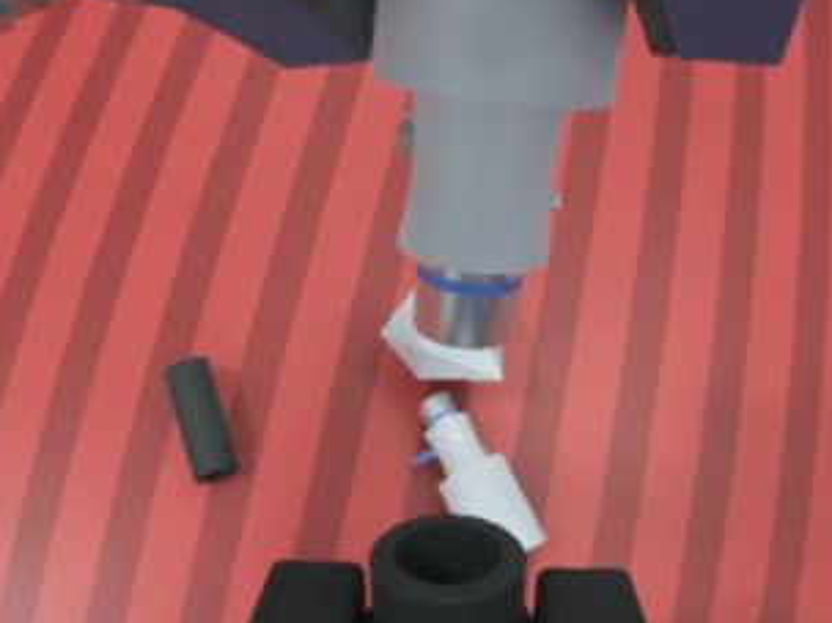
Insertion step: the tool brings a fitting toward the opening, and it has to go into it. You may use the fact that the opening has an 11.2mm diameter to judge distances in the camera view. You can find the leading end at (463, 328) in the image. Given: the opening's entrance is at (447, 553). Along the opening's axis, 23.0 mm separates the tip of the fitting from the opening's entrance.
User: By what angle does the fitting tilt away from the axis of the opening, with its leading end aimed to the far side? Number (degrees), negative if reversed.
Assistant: 4
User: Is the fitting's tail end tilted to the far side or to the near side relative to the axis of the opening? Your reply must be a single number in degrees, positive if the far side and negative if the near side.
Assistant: -4
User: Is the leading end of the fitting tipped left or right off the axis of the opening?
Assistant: left
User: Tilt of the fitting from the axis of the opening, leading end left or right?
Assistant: left
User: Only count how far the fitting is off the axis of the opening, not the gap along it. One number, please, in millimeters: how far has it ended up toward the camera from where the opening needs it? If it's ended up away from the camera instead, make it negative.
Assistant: -4.2 mm
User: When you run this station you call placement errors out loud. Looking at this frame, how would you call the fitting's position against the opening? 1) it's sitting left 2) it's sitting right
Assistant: 2
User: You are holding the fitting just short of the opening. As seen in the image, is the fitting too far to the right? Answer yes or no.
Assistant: Yes
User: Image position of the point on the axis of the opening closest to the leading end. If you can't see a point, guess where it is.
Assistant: (446, 344)
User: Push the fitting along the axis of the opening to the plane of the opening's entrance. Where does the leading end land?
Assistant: (462, 531)
